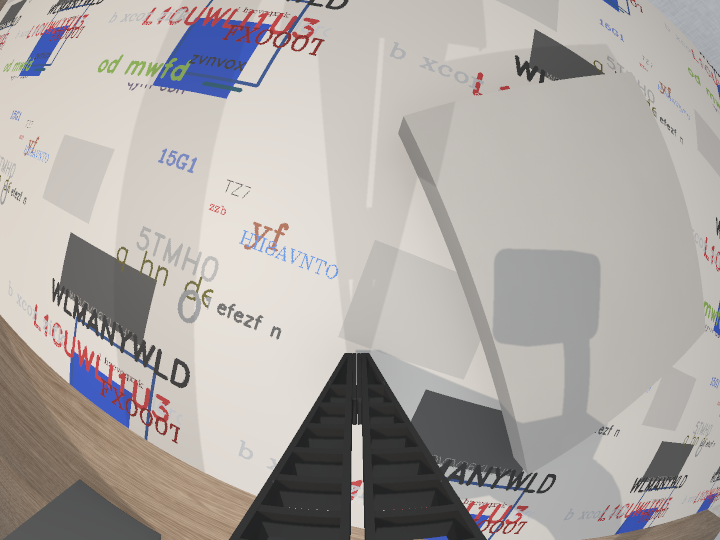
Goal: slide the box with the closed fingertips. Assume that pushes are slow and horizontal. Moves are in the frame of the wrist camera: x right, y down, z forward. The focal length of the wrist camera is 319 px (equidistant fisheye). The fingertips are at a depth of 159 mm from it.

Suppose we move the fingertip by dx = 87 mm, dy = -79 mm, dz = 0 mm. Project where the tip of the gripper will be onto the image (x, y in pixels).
(514, 215)

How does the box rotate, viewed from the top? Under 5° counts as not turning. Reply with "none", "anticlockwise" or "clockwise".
clockwise

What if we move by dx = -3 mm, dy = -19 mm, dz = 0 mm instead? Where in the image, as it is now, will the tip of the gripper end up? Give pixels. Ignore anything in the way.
(350, 330)

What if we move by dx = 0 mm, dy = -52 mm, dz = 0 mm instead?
(356, 264)

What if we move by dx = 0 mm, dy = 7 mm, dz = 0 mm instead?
(356, 377)
